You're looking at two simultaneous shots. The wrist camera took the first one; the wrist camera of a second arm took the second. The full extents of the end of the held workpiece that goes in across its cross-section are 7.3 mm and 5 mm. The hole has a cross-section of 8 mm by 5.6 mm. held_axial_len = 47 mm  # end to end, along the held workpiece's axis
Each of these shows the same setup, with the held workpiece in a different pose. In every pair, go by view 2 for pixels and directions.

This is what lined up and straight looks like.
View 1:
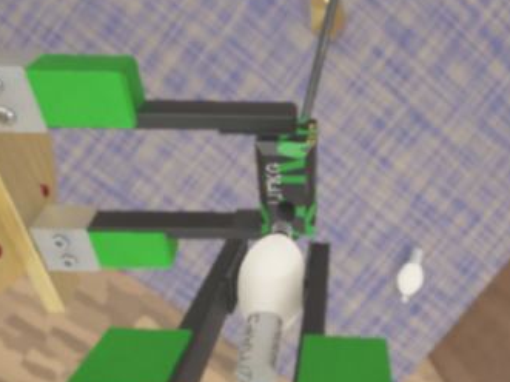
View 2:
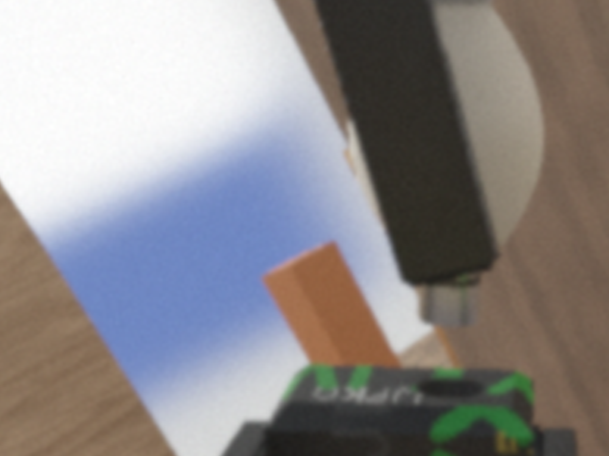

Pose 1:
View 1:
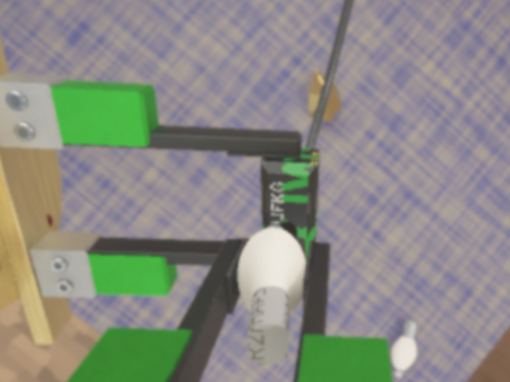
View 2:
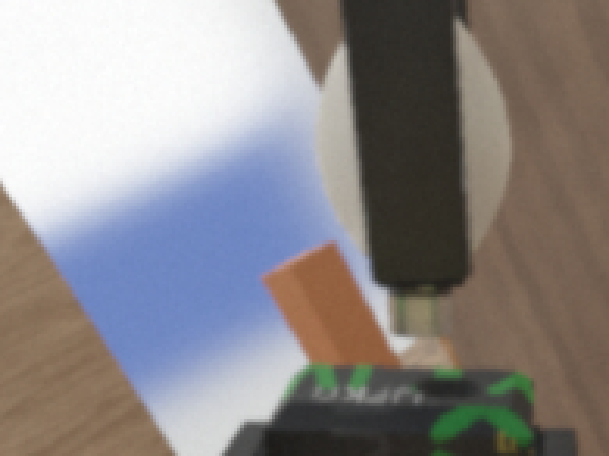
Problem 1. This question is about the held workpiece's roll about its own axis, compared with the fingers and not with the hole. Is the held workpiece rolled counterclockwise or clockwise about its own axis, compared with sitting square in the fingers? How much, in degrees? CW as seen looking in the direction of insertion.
0°

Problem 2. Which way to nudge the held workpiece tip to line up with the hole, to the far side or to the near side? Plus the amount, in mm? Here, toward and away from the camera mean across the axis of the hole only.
2 mm to the far side
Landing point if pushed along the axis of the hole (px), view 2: [423, 394]

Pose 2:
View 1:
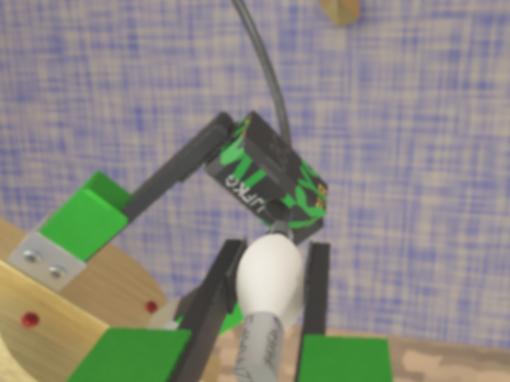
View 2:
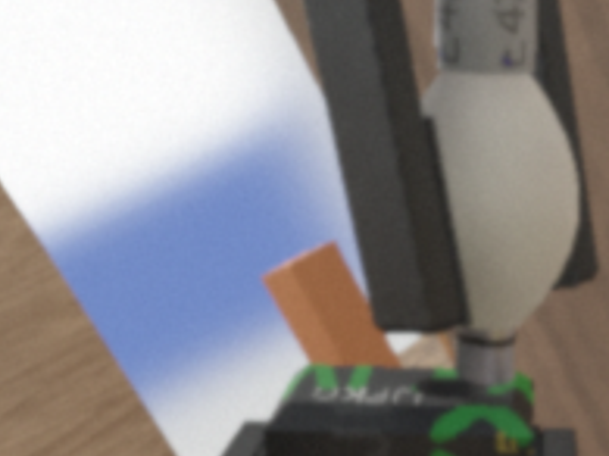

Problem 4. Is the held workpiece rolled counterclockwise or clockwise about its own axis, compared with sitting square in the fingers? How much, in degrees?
15° counterclockwise

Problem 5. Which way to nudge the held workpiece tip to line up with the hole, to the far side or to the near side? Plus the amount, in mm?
3 mm to the far side
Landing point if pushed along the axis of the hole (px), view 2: [484, 396]
